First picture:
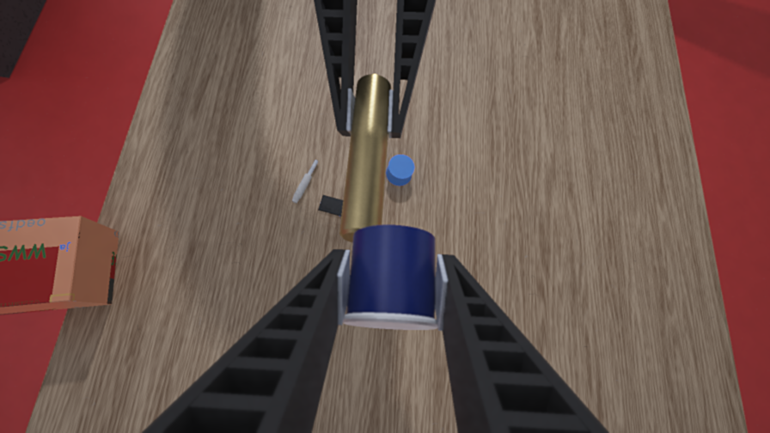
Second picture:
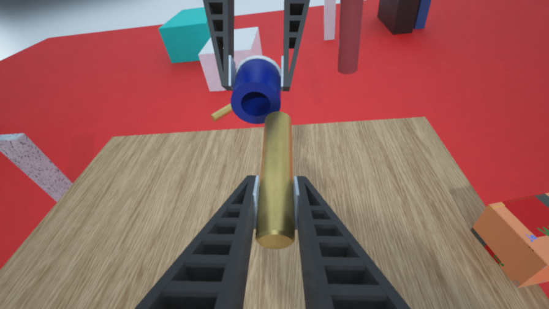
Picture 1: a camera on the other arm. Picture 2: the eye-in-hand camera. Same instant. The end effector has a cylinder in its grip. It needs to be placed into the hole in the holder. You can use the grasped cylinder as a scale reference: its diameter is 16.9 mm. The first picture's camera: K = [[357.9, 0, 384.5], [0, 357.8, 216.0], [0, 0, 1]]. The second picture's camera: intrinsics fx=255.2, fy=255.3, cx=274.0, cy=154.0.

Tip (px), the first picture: (360, 238)
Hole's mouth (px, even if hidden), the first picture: (394, 238)
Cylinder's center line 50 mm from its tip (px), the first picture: (369, 134)
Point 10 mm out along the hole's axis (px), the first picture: (395, 213)
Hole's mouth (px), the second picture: (255, 104)
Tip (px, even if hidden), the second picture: (278, 120)
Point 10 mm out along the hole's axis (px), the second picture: (254, 114)
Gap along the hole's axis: 2.6 mm
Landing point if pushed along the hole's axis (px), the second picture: (278, 118)
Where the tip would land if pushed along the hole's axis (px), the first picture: (359, 244)
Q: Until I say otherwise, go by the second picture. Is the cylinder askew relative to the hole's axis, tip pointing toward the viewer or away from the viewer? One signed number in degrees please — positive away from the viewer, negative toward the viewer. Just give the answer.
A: -1
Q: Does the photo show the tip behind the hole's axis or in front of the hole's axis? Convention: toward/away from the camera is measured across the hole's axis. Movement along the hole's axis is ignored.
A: Behind
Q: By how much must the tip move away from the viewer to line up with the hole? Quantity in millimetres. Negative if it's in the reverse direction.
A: -9.3
